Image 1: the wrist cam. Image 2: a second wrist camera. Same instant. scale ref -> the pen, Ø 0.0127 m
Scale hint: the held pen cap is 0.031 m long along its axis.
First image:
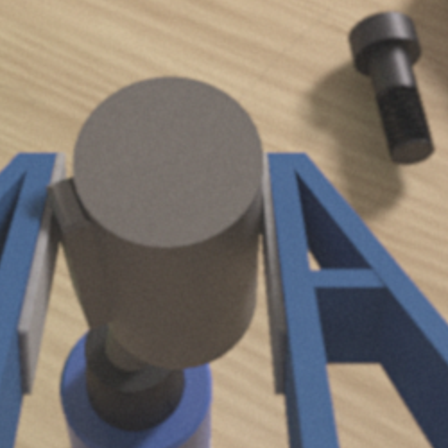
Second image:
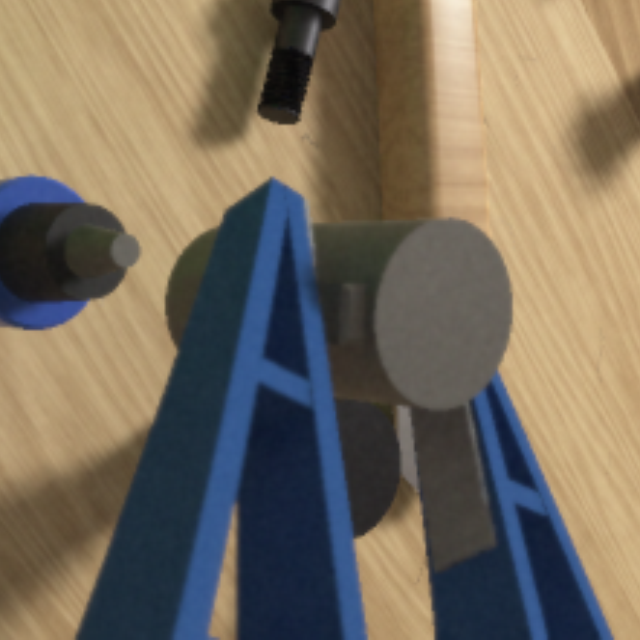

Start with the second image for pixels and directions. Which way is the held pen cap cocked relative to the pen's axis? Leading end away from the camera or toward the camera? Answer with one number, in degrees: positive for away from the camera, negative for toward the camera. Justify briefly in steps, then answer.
If it were straight, the held pen cap would be seen about 38° from end-on
It's seen about 36° from end-on
Its back end leans 38 - 36 = 2° toward the camera, so its leading end points away from the camera
Answer: 2
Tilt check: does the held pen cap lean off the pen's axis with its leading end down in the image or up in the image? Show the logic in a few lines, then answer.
Leading end at (230, 301)
30 mm back along its center line: (443, 313)
If it were straight, that would be at (454, 296)
The difference has a component of 15.9 px down in the image
At about 11.76 px/mm, that's 15.9 / 11.76 = 1.4 mm
Its back end leans asin(1.4 / 30) = 3° that way, so its leading end points up in the image
Answer: Up
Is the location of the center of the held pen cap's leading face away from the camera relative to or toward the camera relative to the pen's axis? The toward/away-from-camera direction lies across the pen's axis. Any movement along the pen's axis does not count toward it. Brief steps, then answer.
The second image: leading end at (230, 301), pen at (125, 250)
The first image: leading end at (179, 294), pen at (129, 317)
Let g be the gap along the axis, d the offset away from the second image's camera, and s the offset downward in the second image
s ≈ 5.7 mm
In the second image it looks 10.4 mm out along the axis: 0.55 g + 0.84 d - 0.03 s = 10.4
In the first image it looks 5.6 mm across the axis (right is positive): 0.94 d + 0.33 s = 5.6
Solving: g = 13.2 mm, d = 4.0 mm
Answer: Away
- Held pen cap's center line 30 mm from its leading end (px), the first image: (168, 161)
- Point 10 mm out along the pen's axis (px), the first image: (125, 279)
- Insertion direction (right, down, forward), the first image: [0.00, 0.61, 0.79]
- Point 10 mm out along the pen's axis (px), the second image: (179, 248)
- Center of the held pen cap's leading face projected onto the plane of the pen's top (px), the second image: (155, 301)
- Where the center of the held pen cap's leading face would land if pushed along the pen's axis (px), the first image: (181, 345)
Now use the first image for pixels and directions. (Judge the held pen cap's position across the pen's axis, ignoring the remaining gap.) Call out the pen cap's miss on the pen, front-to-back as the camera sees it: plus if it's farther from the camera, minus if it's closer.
-3.9 mm
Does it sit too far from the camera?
No.
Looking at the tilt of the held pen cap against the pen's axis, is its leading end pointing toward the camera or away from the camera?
Away
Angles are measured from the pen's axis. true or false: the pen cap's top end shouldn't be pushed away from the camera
false
